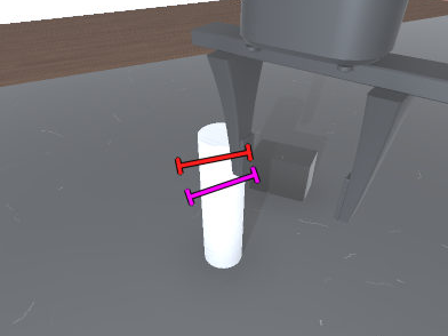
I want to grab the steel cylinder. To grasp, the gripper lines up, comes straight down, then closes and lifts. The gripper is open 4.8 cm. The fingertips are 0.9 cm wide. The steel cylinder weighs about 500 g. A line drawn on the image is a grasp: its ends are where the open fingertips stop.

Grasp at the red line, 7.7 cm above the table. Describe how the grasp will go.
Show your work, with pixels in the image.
Open fingertips: [179, 166] and [249, 152]
Way in: clear.
The fingers overlap it by 2.5 cm from their tips.
They meet a corner or a slope.
That's too steep for friction to hold.
Answer: It slips out as the fingers close.
